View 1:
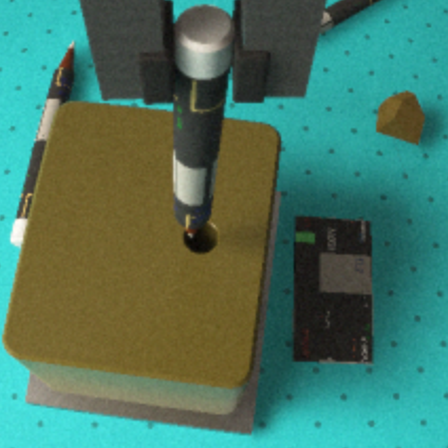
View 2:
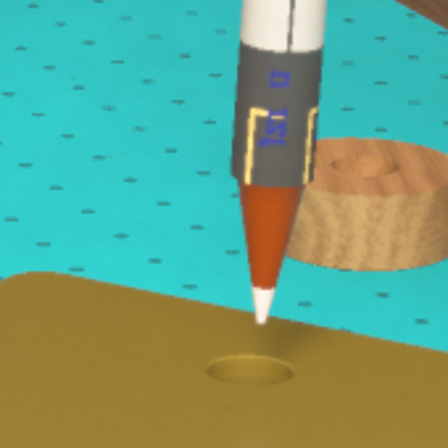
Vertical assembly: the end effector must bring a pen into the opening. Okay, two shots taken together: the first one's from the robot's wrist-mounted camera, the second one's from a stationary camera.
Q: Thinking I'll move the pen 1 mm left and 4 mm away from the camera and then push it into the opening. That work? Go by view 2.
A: Yes. It's already straight, so go ahead.
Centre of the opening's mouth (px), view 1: (201, 237)
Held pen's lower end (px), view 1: (191, 234)
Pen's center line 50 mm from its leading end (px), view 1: (195, 162)
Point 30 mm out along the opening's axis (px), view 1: (202, 197)
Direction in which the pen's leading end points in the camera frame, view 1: [-0.10, 0.19, 0.98]
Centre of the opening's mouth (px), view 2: (250, 370)
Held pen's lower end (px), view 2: (261, 322)
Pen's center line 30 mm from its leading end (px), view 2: (278, 86)
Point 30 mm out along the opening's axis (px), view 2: (260, 137)
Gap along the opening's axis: 8 mm
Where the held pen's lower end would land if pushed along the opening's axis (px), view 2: (258, 380)
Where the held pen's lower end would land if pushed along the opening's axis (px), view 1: (191, 243)
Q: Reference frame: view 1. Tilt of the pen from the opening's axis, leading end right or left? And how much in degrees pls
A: Left, 1.3 deg
